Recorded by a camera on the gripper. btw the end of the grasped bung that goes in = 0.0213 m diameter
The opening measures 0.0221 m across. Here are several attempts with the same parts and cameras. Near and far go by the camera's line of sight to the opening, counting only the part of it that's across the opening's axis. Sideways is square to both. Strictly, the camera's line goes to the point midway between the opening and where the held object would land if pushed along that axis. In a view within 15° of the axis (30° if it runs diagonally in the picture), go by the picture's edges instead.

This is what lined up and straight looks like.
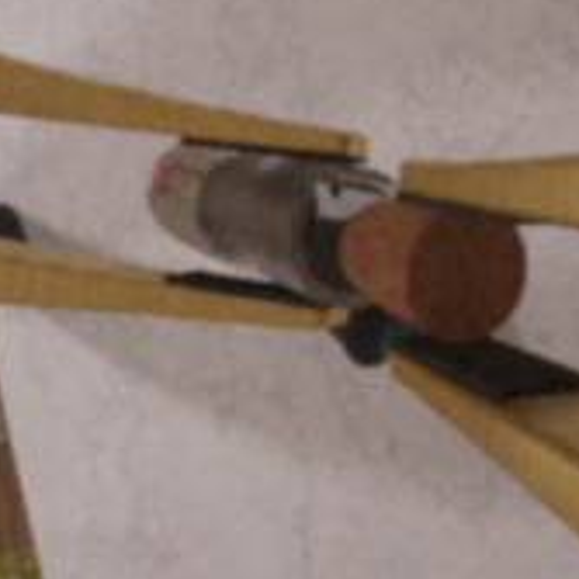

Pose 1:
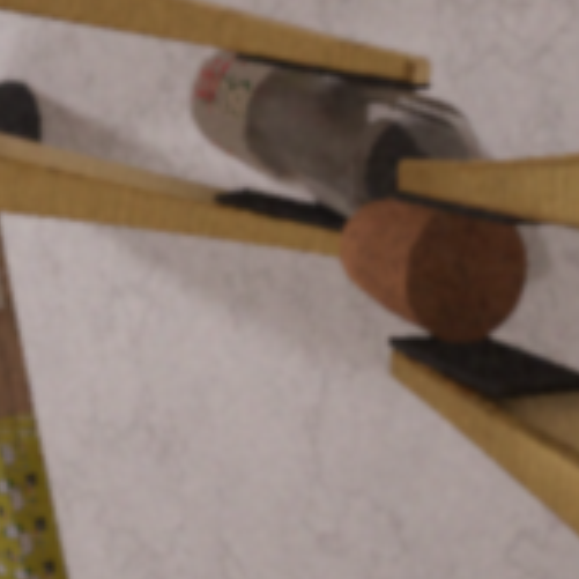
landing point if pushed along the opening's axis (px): (376, 243)
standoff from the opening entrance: 3 mm

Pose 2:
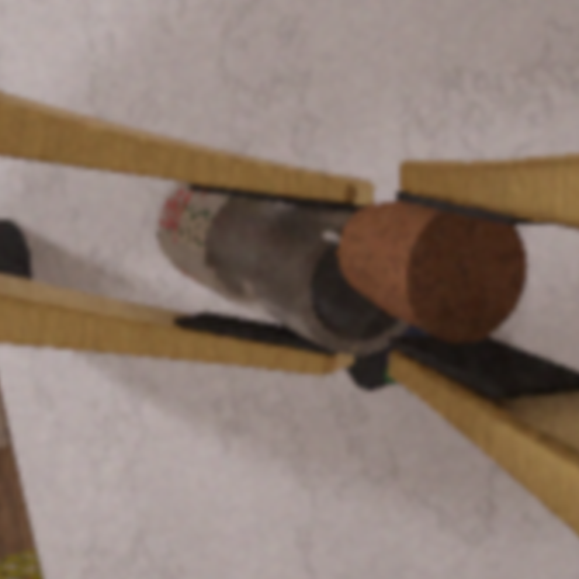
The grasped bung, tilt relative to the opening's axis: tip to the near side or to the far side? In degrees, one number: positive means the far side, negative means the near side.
-0.2
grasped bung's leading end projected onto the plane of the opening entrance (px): (349, 238)
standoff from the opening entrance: 15 mm

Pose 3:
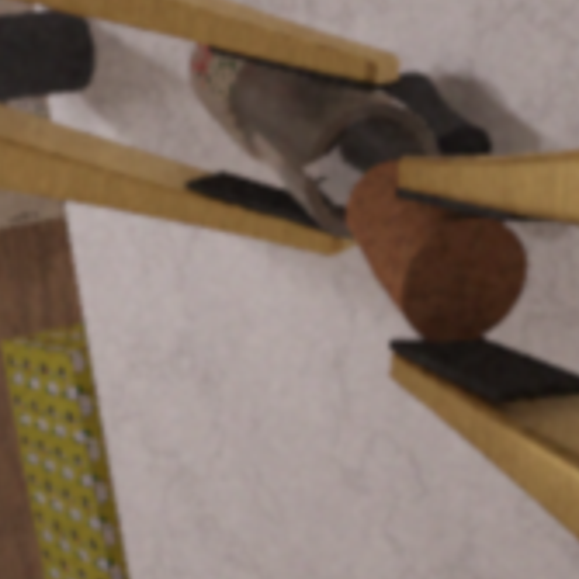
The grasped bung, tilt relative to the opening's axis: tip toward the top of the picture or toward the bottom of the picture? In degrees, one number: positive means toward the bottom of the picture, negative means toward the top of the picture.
-5.3
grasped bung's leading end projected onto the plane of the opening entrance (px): (371, 188)
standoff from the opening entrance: 11 mm
